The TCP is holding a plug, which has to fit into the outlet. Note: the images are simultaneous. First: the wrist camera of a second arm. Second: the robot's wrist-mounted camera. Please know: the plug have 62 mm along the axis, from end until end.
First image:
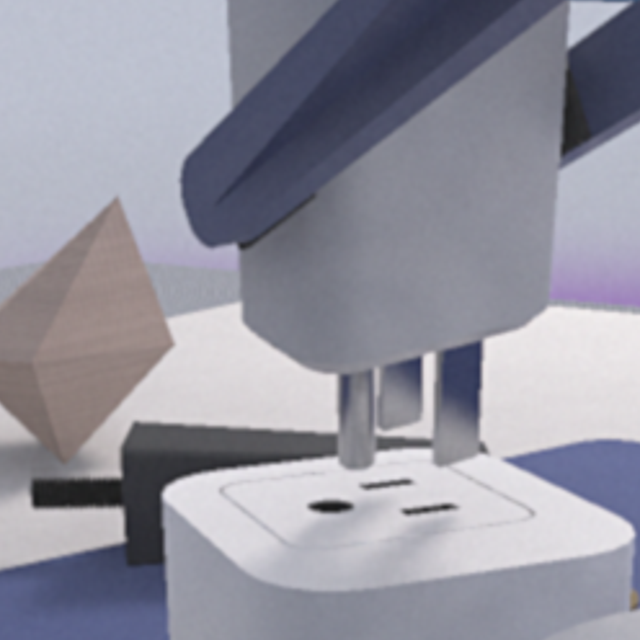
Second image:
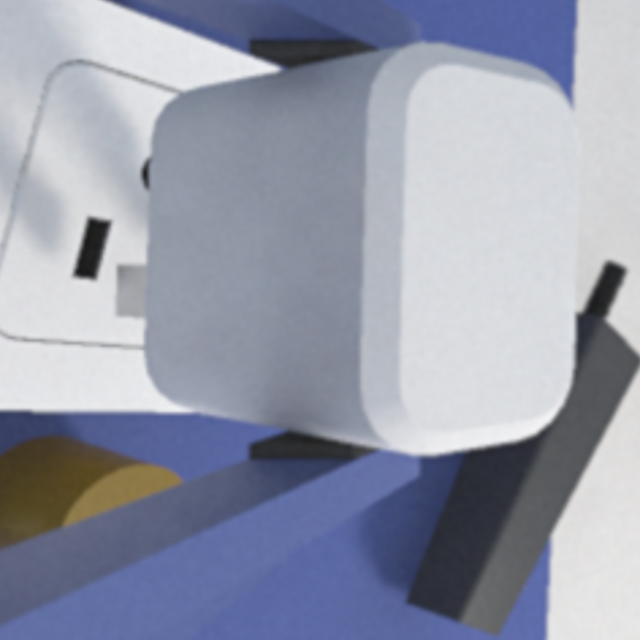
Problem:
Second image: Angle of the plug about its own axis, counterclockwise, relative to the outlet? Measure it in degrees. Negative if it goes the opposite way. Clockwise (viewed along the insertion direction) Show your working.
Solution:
Across its leading end, its midline runs from (179, 313) to (183, 185)
Matched to the outlet, that would run from (168, 313) to (193, 186)
So it's rolled about 9° counterclockwise
So: 9
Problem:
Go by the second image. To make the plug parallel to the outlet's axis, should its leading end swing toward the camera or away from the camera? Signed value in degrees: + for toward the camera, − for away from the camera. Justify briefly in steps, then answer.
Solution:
Leading end at (181, 249)
50 mm back along its center line: (419, 249)
If it were straight, that would be at (484, 304)
The difference has a component of 66.4 px toward the camera
At about 7.2 px/mm, that's 66.4 / 7.2 = 9.2 mm
Its rear end leans asin(9.2 / 50) = 11° that way, so its leading end points away from the camera
So: 11
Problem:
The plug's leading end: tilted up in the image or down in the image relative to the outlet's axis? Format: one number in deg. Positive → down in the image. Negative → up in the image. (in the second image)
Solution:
5
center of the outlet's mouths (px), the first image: (372, 500)
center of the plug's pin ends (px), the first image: (394, 453)
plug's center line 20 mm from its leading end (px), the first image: (396, 306)
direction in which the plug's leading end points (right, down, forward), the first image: [0.02, 0.85, 0.53]
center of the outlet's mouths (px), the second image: (154, 218)
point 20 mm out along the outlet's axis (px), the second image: (259, 235)
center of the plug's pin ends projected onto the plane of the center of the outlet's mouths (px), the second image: (151, 244)
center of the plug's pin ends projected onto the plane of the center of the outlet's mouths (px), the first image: (394, 497)
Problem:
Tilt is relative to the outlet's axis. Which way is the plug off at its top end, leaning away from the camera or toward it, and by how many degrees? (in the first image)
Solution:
Toward the camera, 12°
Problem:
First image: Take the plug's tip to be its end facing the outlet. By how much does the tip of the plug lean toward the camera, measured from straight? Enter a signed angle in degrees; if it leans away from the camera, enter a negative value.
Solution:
-12°
